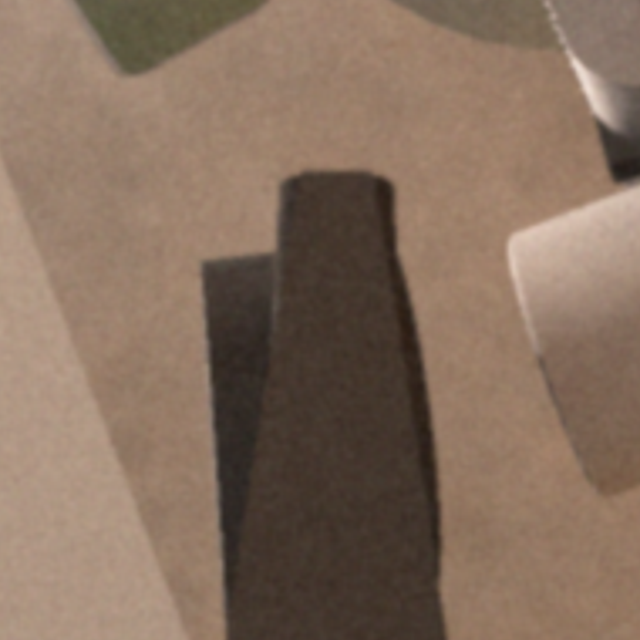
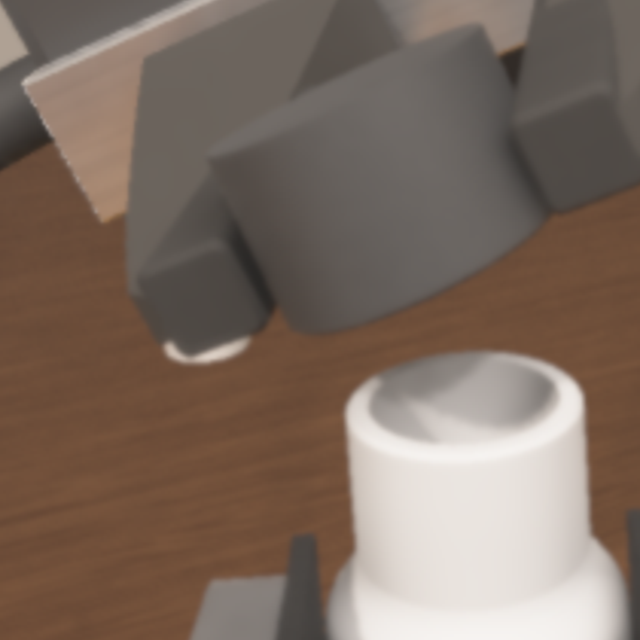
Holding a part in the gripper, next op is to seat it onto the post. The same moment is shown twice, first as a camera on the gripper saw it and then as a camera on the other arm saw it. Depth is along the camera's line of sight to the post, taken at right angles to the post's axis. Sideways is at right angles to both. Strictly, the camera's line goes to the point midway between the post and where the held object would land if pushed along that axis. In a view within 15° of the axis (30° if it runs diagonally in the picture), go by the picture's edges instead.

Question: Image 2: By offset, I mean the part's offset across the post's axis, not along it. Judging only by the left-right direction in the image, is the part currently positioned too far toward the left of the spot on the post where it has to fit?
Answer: Yes
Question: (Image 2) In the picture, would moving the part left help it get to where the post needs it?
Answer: No
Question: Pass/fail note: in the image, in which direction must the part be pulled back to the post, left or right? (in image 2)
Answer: Right
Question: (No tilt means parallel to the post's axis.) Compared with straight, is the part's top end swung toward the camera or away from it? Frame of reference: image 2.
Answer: The top end is swung away from the camera.
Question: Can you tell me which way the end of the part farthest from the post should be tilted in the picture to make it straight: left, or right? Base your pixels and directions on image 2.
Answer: Right
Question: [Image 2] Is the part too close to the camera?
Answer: No.
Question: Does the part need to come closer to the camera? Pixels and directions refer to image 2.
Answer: Yes.
